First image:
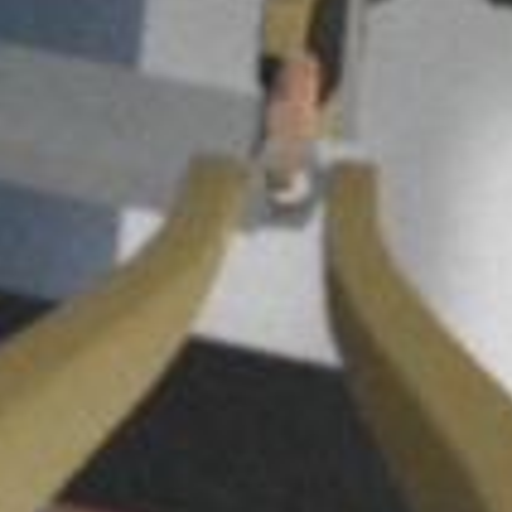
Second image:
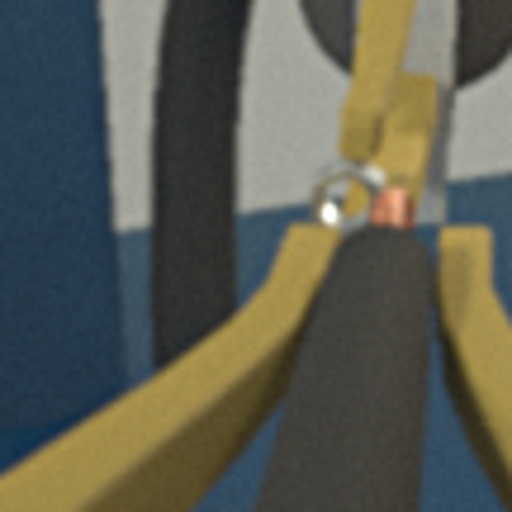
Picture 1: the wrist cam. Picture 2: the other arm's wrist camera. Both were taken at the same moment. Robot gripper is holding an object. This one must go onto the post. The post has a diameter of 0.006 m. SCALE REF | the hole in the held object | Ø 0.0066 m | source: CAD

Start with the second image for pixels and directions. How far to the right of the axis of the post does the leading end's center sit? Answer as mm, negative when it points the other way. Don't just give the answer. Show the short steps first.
Leading end at (345, 204), post at (394, 208)
Gap along the axis ≈ 0.4 mm
Pushed straight on, it lands at (345, 205)
Its miss has a component of 48.0 px to the left
Scale that way ≈ 7.35 px/mm
Offset = 48.0 / 7.35 = 6.5 mm
=> -6.5
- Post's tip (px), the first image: (288, 121)
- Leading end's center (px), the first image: (287, 174)
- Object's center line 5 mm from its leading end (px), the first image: (282, 191)
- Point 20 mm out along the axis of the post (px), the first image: (274, 186)
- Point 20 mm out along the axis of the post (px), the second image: (403, 159)
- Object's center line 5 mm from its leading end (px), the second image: (349, 192)
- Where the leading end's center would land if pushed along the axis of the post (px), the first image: (287, 173)
